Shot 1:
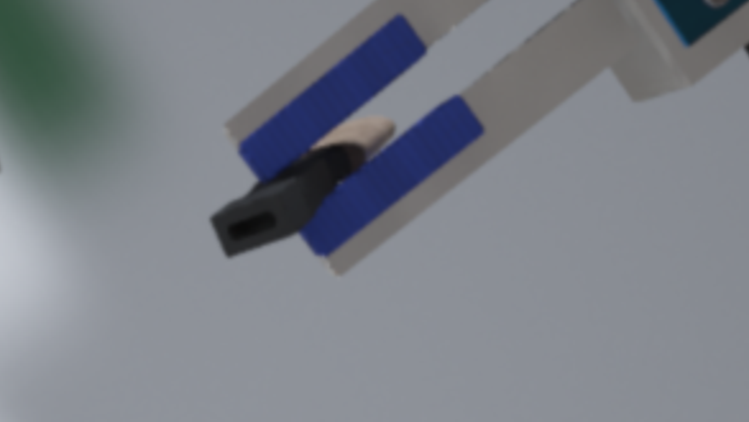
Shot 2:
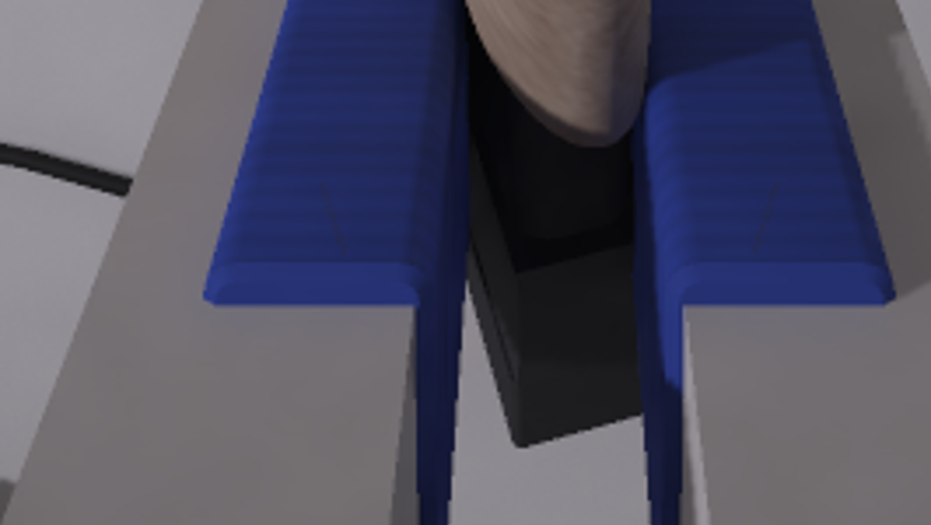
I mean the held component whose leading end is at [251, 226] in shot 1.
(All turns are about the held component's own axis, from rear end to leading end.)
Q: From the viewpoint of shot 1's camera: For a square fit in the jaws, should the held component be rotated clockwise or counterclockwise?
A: Counterclockwise

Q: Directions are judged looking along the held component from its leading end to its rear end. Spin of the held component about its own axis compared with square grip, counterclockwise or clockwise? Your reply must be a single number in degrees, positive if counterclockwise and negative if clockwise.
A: -16
